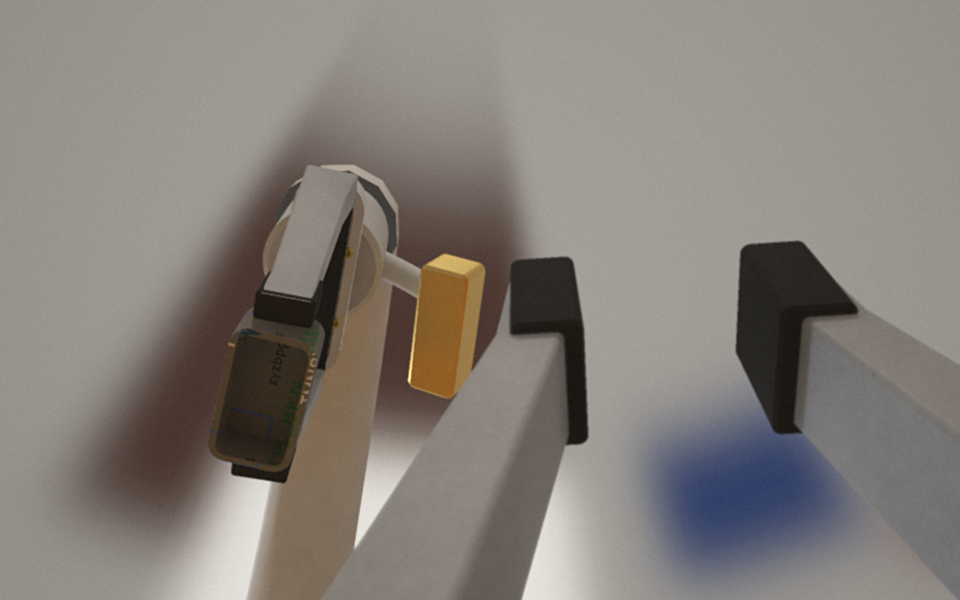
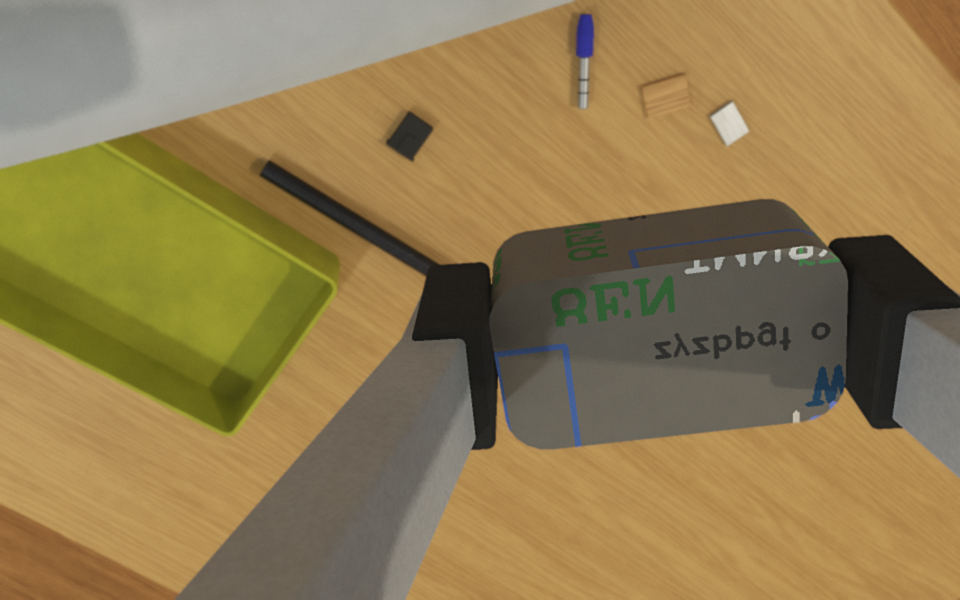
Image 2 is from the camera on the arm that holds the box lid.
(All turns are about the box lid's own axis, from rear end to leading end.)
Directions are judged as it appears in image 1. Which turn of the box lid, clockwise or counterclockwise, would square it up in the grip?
Counterclockwise

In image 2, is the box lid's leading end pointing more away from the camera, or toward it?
Away

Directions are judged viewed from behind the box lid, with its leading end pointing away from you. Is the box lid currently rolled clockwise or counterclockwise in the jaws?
Counterclockwise
